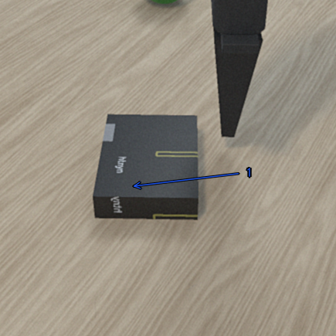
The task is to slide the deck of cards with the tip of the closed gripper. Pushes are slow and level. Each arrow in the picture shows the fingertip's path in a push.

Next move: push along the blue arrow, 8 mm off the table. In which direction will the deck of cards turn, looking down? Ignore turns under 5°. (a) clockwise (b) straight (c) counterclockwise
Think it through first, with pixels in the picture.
The push goes from (238, 173) to (134, 186).
In the picture, it goes mostly left.
The center of mass is at (149, 163).
The push's line passes below the center of mass.
Pushing left, below the center of mass, turns it clockwise.
Answer: a
